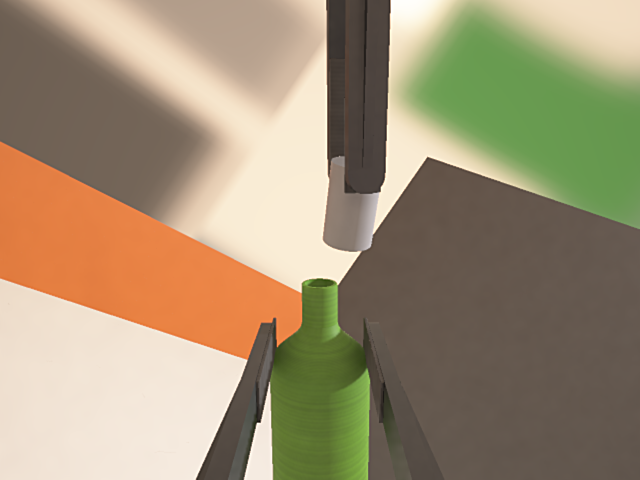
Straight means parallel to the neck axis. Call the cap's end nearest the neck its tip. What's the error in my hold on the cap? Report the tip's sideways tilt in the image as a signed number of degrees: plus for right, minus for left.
-6°

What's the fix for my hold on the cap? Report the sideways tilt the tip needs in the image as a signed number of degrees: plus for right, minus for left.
6°

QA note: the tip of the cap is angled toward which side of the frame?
Left

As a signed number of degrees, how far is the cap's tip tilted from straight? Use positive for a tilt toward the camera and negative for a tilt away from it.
-12°

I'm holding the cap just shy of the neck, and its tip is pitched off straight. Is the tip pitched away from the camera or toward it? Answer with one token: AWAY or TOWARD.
AWAY

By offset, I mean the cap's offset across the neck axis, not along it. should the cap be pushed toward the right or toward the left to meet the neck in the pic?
toward the left

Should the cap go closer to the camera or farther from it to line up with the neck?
Closer

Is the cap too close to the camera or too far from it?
Too far
